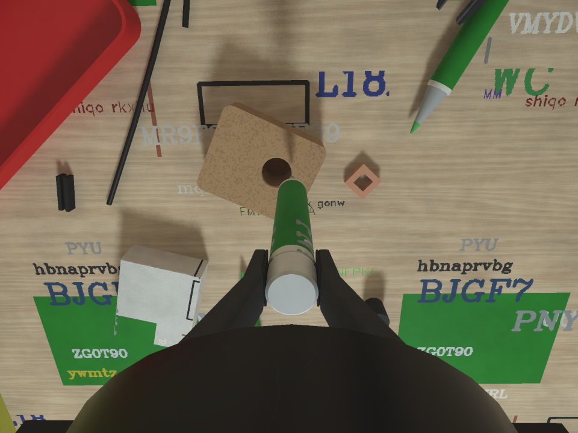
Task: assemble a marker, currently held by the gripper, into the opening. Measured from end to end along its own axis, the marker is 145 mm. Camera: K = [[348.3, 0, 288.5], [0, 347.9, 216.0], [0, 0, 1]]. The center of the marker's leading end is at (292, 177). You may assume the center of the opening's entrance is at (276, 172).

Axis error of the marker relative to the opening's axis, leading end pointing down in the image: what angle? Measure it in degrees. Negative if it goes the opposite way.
0.0

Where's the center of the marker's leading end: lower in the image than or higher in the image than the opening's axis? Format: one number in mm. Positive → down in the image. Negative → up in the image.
1.6

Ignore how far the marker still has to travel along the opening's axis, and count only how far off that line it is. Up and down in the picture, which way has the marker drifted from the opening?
Down

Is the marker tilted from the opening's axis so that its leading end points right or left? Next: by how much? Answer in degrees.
right, 0.1 degrees
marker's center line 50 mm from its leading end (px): (292, 199)
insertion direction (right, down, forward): [0.01, -0.37, 0.93]
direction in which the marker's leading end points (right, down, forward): [0.01, -0.37, 0.93]
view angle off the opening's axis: 14.8 degrees
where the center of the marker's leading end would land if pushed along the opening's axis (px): (292, 174)
